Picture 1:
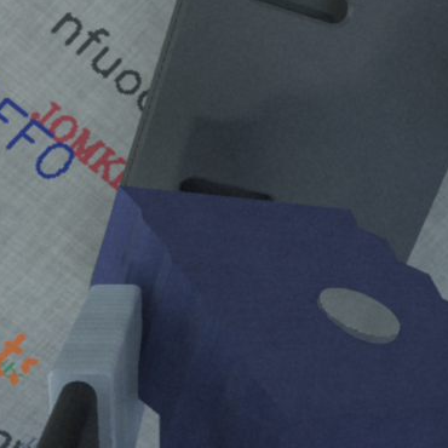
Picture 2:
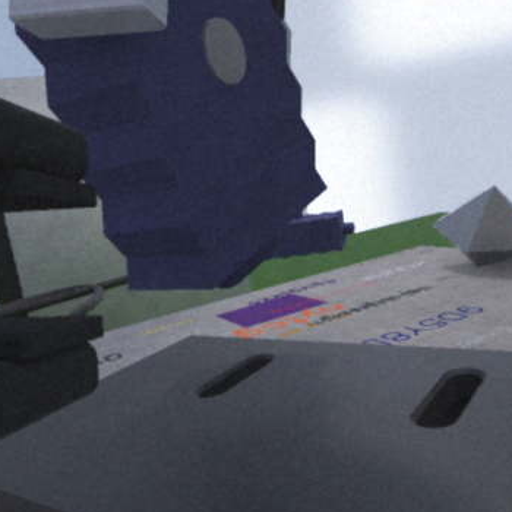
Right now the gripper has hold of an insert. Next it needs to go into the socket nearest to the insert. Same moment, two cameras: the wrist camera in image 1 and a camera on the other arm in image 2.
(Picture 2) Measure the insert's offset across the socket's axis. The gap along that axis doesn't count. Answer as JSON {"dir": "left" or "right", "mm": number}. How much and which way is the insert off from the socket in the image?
{"dir": "right", "mm": 8}
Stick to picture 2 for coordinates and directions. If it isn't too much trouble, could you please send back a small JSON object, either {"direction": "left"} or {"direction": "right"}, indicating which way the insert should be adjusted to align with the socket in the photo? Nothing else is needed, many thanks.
{"direction": "left"}
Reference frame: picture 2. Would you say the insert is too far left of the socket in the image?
No
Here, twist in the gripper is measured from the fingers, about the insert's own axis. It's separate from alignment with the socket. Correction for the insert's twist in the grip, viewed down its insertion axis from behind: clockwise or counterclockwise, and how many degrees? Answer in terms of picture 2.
Counterclockwise 19.4°
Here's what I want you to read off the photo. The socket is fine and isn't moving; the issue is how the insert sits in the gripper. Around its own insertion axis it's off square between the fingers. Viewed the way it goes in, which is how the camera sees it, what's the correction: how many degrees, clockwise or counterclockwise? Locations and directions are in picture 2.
19.4 degrees counterclockwise
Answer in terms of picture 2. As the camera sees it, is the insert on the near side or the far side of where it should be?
the far side
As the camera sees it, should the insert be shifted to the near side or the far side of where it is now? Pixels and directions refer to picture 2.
the near side
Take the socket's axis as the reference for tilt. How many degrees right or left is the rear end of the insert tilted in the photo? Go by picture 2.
8.9° left.
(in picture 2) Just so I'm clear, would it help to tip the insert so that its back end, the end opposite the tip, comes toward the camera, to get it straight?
No
